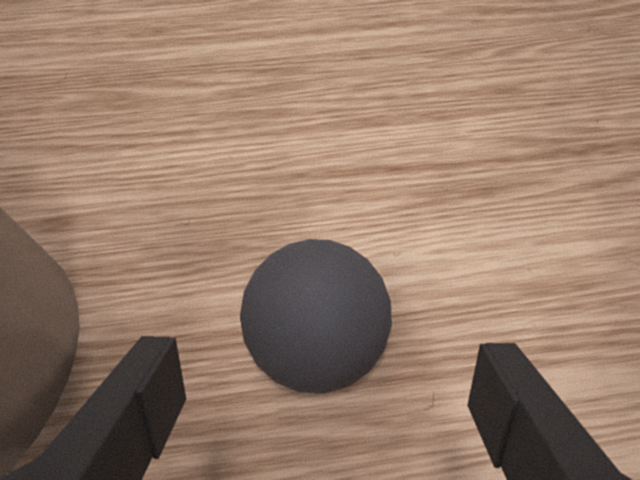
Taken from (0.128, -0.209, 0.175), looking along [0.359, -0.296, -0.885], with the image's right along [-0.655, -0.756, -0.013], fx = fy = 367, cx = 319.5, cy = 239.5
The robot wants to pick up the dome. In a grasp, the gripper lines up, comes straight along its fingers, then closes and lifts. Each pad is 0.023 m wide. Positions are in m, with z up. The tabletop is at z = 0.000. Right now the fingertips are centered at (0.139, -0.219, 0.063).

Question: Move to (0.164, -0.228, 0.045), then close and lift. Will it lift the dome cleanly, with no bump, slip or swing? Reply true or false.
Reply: false

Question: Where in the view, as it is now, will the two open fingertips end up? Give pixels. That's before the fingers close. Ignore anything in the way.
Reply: (184, 307) and (414, 311)

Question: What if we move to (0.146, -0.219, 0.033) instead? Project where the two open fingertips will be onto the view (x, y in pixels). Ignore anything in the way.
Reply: (200, 366) and (427, 371)

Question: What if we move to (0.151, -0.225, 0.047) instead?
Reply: (196, 337) and (440, 341)
